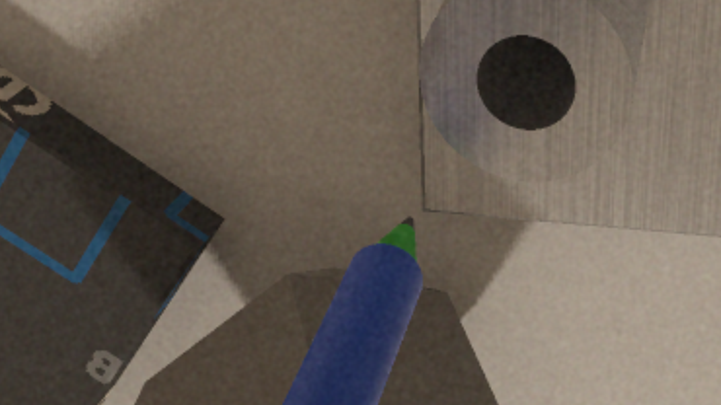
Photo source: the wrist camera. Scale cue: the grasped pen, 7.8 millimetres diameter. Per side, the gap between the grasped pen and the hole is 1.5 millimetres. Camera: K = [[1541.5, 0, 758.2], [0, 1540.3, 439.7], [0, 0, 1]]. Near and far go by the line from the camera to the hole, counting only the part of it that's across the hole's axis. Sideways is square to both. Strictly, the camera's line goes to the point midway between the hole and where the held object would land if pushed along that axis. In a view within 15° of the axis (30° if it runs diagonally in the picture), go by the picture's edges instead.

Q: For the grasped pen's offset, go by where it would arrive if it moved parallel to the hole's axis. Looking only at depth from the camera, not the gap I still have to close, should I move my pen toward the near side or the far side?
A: Toward the near side.
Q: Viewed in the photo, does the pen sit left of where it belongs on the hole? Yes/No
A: Yes
